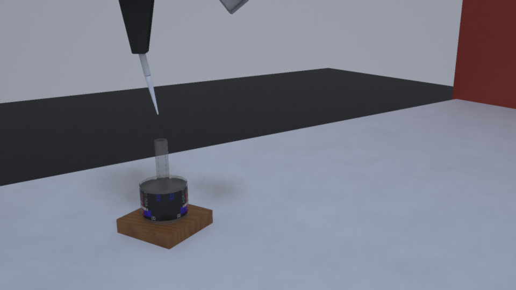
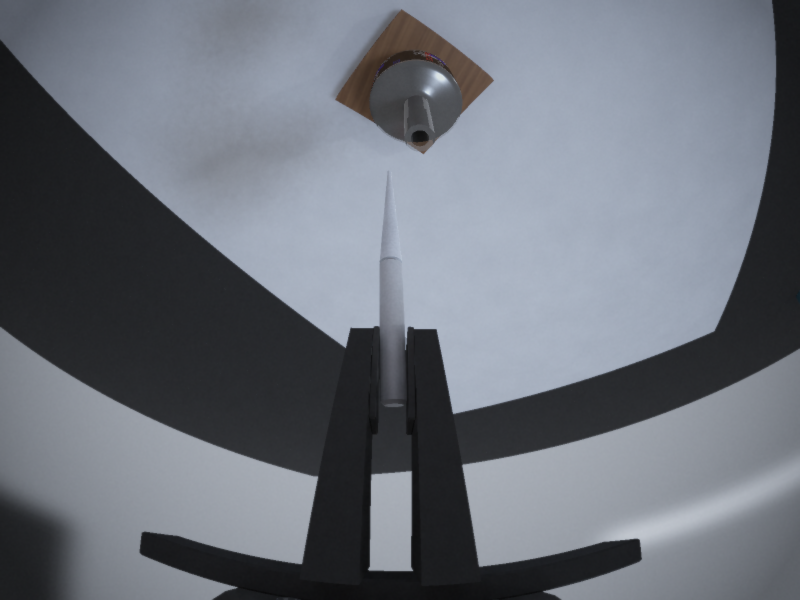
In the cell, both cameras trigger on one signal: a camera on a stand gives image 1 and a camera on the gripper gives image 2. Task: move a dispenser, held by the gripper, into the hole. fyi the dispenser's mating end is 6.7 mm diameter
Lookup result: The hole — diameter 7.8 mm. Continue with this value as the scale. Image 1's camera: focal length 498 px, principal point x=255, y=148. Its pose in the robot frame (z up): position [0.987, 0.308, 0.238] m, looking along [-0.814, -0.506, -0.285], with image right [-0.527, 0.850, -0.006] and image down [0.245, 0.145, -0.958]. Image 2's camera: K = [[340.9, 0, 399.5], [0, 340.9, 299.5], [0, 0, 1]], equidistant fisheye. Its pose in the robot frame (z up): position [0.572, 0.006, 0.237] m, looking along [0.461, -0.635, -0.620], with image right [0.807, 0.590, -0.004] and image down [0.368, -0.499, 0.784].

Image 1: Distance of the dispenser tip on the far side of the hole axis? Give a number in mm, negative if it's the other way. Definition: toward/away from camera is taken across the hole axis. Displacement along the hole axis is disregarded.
12.6

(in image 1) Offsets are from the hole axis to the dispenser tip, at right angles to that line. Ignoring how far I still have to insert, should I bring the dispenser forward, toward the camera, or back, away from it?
I should bring it forward.

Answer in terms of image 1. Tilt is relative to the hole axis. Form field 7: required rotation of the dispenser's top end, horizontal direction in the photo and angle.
Right, 11°

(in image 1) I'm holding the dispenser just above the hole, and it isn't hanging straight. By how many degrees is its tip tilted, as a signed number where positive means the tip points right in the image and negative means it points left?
11°

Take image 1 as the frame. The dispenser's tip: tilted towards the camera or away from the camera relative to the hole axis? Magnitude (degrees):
Away, 1 degree
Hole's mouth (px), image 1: x=160, y=140
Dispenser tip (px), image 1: x=158, y=114
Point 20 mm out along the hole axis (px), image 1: x=159, y=121
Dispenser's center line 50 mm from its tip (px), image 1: x=145, y=67
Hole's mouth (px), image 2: x=419, y=138
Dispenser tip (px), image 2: x=389, y=171
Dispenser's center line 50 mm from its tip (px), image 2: x=391, y=287
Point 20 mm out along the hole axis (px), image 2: x=422, y=159
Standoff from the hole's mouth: 24.9 mm
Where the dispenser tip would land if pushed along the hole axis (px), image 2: x=391, y=143
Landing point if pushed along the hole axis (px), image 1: x=159, y=137

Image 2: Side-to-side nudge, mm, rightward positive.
12.4 mm
